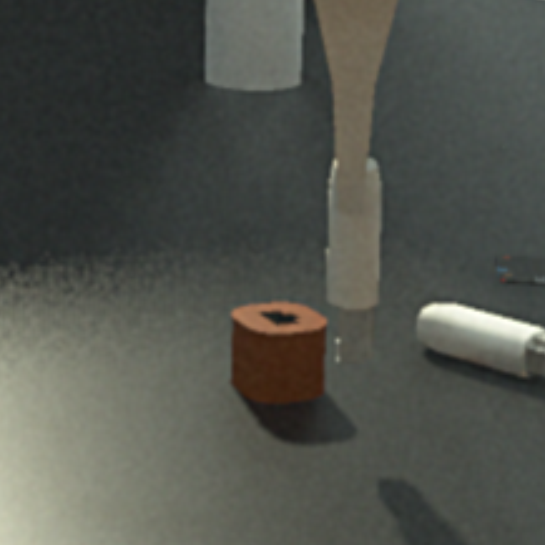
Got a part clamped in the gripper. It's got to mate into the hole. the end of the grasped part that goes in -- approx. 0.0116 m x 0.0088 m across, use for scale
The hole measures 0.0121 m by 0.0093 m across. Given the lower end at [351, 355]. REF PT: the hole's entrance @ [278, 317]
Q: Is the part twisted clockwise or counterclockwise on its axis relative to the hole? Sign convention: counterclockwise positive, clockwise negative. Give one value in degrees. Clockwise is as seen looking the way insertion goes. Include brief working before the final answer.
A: Across its lower end, its midline runs from [333, 354] to [368, 356]
Matched to the hole, that would run from [336, 357] to [366, 353]
So it's rolled about 29° clockwise
=> -29
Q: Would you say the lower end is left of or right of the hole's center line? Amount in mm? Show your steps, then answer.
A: Lower end at [351, 355], hole at [278, 317]
Gap along the axis ≈ 1.8 mm
Pushed straight in, it lands at [350, 362]
Its miss has a component of 74.1 px right
Scale that way ≈ 3.8 px/mm
Offset = 74.1 / 3.8 = 19.5 mm
=> 19.5 mm right
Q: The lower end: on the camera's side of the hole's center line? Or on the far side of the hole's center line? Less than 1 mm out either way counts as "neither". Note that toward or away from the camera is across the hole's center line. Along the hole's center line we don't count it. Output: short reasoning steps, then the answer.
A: Lower end at [351, 355], hole at [278, 317]
Gap along the axis ≈ 1.8 mm
Pushed straight in, it lands at [350, 362]
Its miss has a component of 39.9 px towards the camera
Scale that way ≈ 1.25 px/mm
Offset = 39.9 / 1.25 = 31.9 mm
=> camera's side
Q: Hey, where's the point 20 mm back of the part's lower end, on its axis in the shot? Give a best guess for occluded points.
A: [352, 281]
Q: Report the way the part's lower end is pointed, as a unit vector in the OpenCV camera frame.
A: [0.00, 0.98, 0.18]
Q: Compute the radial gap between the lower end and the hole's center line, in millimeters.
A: 37.5
